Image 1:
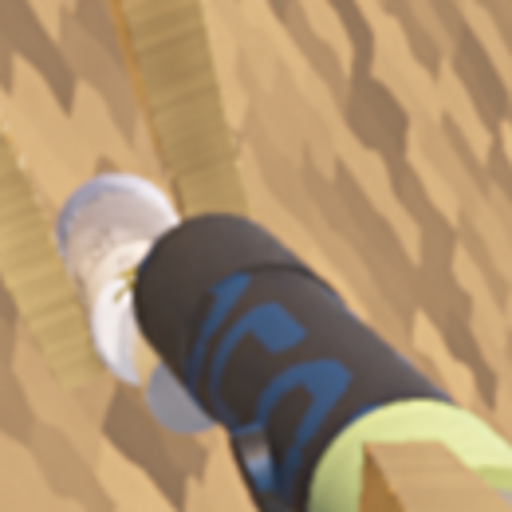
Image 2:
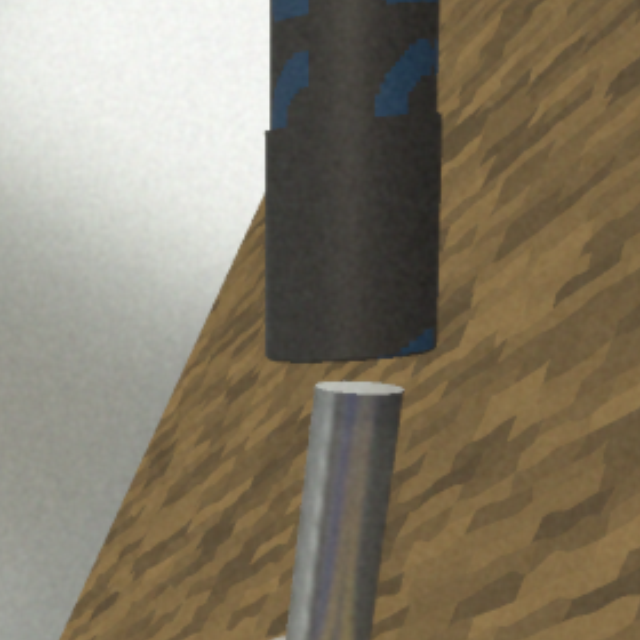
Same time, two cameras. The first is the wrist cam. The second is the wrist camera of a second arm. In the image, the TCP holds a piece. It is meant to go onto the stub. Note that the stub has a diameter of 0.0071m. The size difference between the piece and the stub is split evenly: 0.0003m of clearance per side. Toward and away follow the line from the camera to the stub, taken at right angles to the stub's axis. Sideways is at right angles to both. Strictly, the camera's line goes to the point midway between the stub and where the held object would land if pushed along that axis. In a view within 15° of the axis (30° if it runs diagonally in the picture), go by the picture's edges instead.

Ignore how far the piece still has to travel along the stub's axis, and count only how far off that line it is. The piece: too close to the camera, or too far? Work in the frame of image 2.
Too close
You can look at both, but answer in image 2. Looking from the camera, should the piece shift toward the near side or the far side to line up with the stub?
Far side
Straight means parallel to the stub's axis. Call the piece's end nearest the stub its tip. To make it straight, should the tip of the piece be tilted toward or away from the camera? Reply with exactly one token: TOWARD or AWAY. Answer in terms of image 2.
AWAY
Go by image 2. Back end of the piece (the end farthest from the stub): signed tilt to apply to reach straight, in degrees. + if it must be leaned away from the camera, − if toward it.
-2°
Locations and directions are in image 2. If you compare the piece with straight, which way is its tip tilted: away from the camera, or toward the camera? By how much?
Toward the camera, 2 degrees
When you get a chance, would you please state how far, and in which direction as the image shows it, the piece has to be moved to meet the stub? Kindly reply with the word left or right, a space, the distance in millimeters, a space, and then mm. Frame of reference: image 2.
right 1 mm
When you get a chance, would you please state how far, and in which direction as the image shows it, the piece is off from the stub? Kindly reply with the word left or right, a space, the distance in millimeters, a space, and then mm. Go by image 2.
left 1 mm
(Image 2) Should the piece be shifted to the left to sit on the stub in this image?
No
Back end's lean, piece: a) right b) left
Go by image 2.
b
